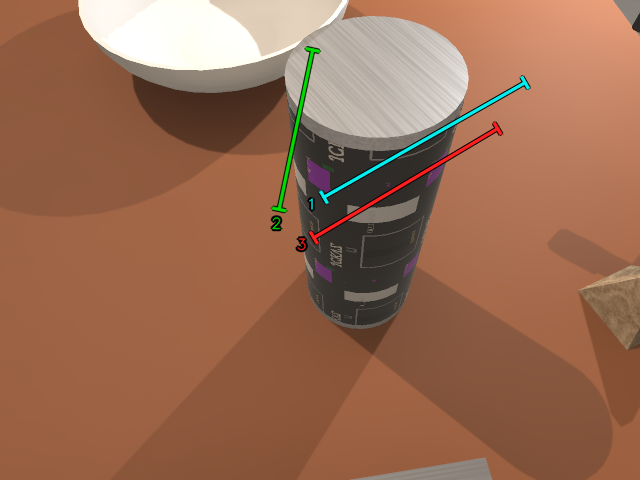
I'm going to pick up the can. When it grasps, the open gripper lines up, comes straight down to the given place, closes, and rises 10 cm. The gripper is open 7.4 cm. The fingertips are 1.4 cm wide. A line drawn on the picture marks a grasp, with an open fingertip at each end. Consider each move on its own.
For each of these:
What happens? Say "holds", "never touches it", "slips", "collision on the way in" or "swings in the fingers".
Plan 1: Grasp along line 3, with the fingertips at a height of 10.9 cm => slips
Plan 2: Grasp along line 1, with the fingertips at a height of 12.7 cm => slips
